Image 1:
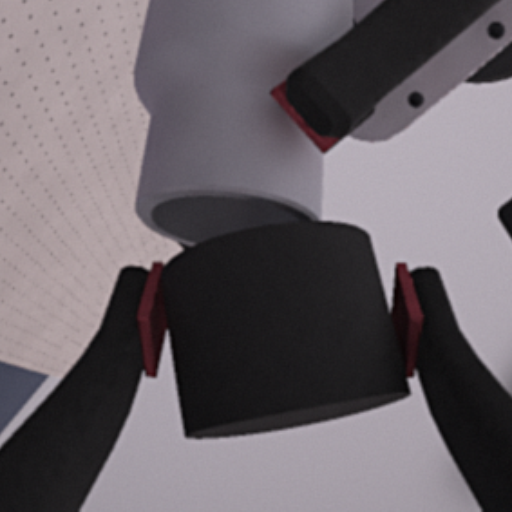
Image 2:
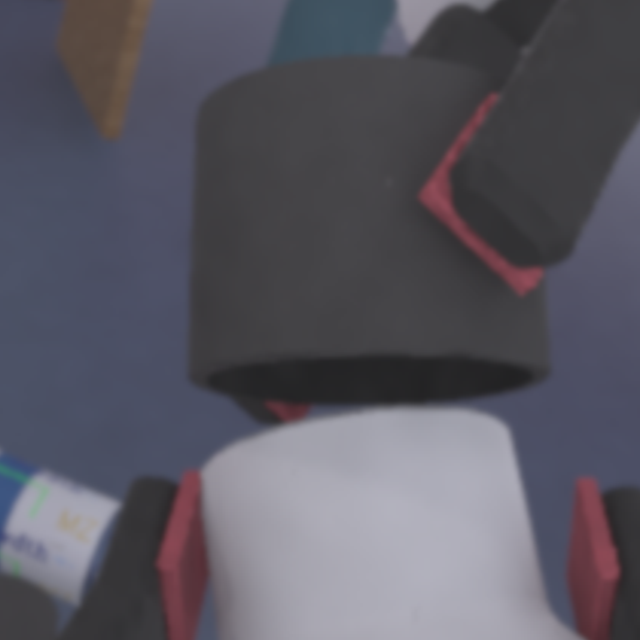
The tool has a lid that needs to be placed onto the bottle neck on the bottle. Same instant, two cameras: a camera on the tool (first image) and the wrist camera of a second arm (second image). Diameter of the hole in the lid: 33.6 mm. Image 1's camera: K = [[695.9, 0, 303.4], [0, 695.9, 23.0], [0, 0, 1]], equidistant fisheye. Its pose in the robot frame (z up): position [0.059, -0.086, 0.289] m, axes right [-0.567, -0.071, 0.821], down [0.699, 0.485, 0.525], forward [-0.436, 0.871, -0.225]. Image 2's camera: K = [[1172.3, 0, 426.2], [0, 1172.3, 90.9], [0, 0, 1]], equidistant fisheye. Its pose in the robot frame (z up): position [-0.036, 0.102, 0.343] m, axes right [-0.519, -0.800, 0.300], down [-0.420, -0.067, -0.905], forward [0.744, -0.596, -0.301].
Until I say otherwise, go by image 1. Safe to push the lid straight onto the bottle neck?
No. Swing the lid's back end 14 degrees left, pivoting on its leading end. Shift the lid 7 mm left and 1 mm toward the camera. Then guide it straight on.
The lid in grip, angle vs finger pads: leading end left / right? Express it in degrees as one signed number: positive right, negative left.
-11
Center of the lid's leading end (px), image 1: (266, 261)
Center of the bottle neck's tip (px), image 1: (227, 225)
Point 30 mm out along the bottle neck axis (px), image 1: (210, 394)
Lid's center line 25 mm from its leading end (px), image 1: (295, 400)
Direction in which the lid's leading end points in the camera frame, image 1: [-0.20, -0.78, 0.59]
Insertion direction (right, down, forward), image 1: [0.05, -0.80, 0.60]
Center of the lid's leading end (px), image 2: (369, 383)
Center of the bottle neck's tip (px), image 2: (354, 458)
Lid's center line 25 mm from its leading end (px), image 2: (366, 154)
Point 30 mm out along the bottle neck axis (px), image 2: (314, 214)
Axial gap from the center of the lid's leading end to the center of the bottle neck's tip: 6 mm
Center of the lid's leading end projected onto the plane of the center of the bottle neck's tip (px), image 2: (378, 435)
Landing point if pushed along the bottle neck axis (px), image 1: (268, 231)
